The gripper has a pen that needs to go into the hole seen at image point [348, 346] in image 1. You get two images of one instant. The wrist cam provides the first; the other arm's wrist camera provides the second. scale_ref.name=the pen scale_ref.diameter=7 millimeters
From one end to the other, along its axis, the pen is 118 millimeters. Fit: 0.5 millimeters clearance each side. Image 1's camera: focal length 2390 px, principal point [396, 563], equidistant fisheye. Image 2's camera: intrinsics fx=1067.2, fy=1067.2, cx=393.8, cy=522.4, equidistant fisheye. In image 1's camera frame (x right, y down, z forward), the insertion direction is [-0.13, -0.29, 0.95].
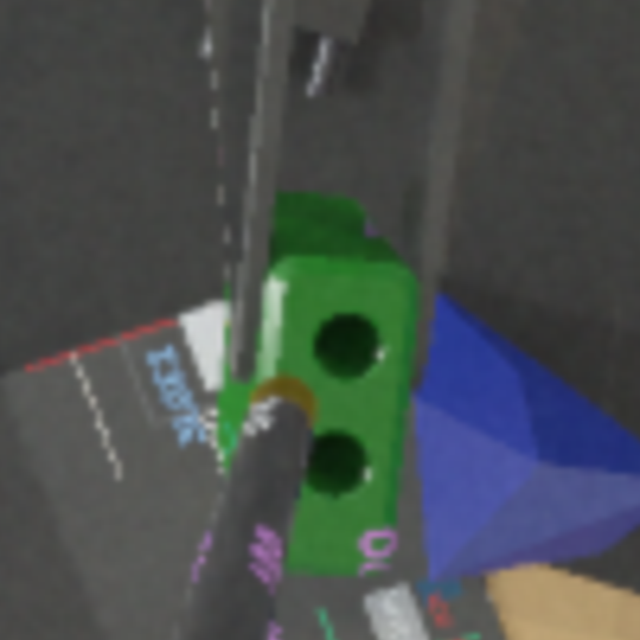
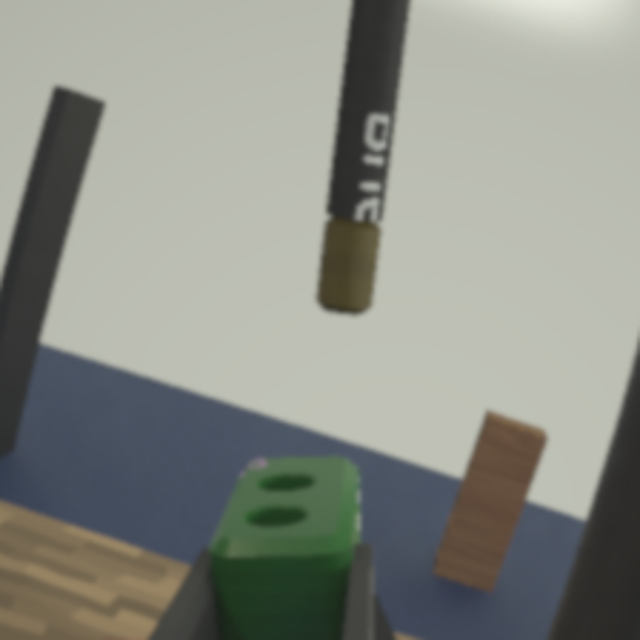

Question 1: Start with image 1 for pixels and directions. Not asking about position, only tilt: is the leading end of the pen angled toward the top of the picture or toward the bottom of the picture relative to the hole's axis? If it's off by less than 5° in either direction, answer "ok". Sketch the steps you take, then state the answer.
Leading end at [284, 405]
50 mm back along its center line: [248, 539]
If it were straight, that would be at [337, 543]
The difference has a component of 5.9 px toward the top of the picture
At about 11.38 px/mm, that's 5.9 / 11.38 = 0.5 mm
Its back end leans asin(0.5 / 50) = 1° that way, so its leading end points toward the bottom of the picture
=> ok
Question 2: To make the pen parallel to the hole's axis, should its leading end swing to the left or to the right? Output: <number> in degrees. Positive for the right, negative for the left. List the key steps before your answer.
Leading end at [284, 405]
50 mm back along its center line: [248, 539]
If it were straight, that would be at [337, 543]
The difference has a component of 88.4 px to the left
At about 11.84 px/mm, that's 88.4 / 11.84 = 7.5 mm
Its back end leans asin(7.5 / 50) = 9° that way, so its leading end points to the right
=> -9
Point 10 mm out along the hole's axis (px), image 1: [358, 365]
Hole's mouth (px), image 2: [276, 515]
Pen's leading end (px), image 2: [342, 311]
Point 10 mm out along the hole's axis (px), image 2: [271, 440]
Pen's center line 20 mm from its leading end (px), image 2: [362, 150]
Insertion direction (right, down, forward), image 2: [0.03, 0.94, 0.34]
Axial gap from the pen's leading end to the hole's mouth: 25.9 mm
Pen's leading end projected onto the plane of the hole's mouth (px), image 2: [350, 509]
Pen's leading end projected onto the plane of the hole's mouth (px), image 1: [264, 353]
